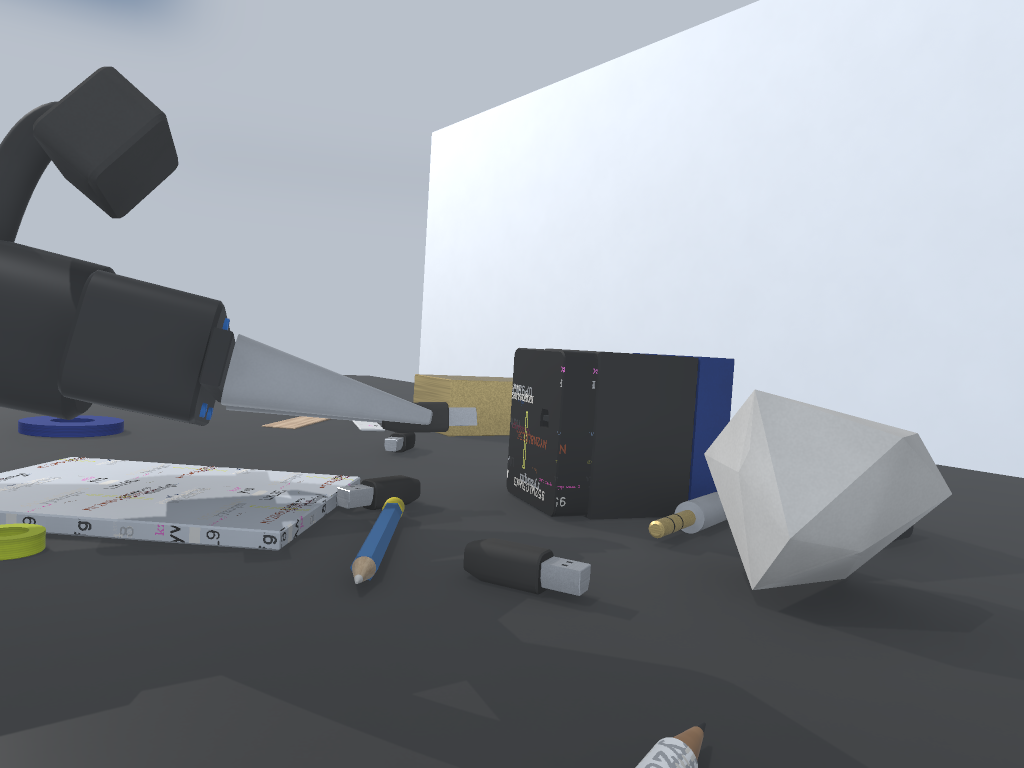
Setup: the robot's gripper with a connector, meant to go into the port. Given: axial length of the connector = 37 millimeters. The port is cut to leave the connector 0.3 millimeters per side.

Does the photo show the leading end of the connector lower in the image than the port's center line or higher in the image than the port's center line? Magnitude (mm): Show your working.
Leading end at (474, 416), port at (544, 418)
Gap along the axis ≈ 30.5 mm
Pushed straight in, it lands at (542, 418)
Its miss has a component of 0.3 px up in the image
Scale that way ≈ 2.36 px/mm
Offset = 0.3 / 2.36 = 0.1 mm
=> higher, 0.1 mm
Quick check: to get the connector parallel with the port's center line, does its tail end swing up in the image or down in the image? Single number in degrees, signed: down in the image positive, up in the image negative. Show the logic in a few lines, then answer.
Leading end at (474, 416)
10 mm back along its center line: (450, 416)
If it were straight, that would be at (451, 416)
The difference has a component of 0.9 px down in the image
At about 2.48 px/mm, that's 0.9 / 2.48 = 0.4 mm
Its tail end leans asin(0.4 / 10) = 2° that way, so its leading end points up in the image
=> -2
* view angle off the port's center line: 66°
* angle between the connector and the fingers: 13°
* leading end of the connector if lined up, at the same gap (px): (476, 416)
